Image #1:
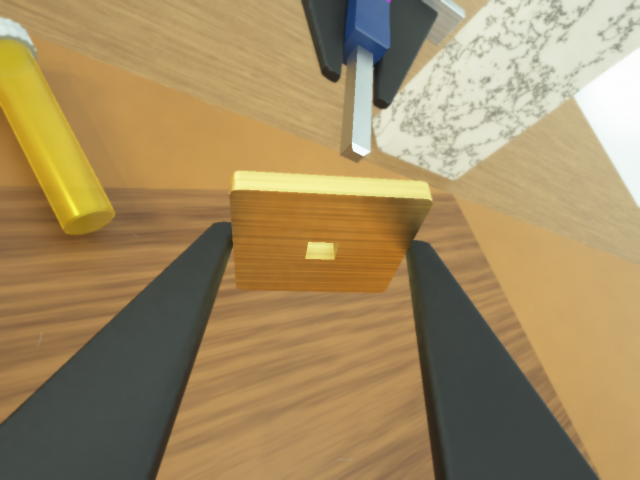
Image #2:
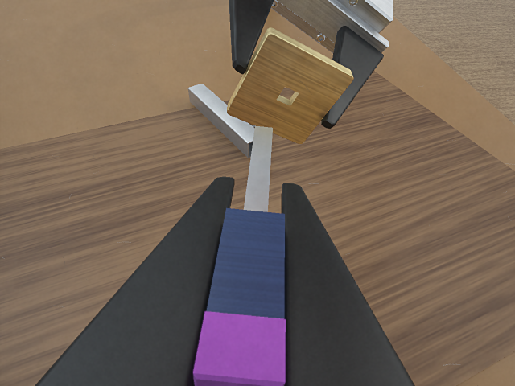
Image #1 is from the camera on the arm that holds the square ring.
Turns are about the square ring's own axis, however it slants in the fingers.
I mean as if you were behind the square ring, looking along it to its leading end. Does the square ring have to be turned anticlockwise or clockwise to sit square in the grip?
Anticlockwise
